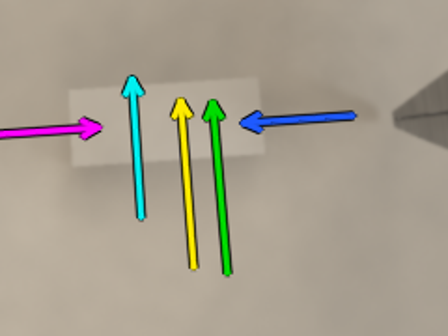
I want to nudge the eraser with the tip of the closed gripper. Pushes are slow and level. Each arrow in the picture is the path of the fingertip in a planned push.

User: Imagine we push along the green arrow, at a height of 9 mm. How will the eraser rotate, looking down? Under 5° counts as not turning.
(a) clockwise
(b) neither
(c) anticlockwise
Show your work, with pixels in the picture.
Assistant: The push goes from (227, 273) to (212, 102).
In the picture, it goes mostly up.
The center of mass is at (165, 122).
The push's line passes right of the center of mass.
Pushing up, right of the center of mass, turns it counterclockwise.
Answer: c
